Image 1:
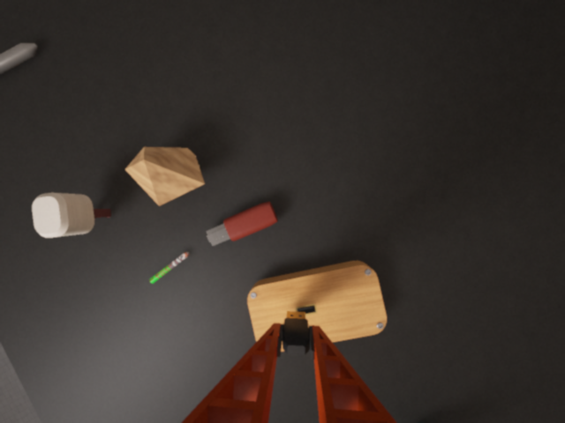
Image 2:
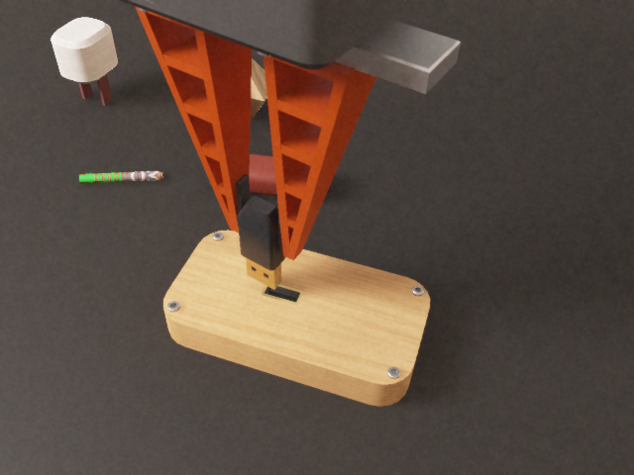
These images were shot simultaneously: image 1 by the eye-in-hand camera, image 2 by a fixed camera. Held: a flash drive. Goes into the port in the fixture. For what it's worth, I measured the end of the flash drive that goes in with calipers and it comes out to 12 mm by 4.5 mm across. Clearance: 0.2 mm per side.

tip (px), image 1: [295, 314]
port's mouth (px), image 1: [306, 310]
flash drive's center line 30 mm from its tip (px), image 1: [296, 343]
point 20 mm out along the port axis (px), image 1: [307, 325]
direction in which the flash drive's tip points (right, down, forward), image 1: [0.06, -0.03, 1.00]
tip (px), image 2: [264, 278]
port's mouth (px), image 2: [282, 293]
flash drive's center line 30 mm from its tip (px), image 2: [261, 218]
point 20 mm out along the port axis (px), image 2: [282, 254]
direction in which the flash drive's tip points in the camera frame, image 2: [-0.03, 0.68, 0.73]
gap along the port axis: 4.6 mm
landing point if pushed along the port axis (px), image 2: [264, 286]
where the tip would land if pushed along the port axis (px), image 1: [296, 311]
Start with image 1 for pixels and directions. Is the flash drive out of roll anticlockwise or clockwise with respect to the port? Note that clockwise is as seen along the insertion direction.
clockwise
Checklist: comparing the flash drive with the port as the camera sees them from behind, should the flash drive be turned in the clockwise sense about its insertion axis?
No
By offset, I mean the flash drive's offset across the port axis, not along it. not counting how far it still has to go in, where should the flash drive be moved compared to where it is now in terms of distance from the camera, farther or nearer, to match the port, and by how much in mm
nearer, 0.9 mm
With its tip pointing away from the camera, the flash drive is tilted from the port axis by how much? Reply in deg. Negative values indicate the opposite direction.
-1
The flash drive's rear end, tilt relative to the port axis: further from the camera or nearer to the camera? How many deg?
further, 1°
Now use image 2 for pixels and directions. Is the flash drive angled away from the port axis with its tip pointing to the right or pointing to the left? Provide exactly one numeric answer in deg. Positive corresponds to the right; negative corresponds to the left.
0
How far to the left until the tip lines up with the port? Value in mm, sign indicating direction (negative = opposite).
-6.3
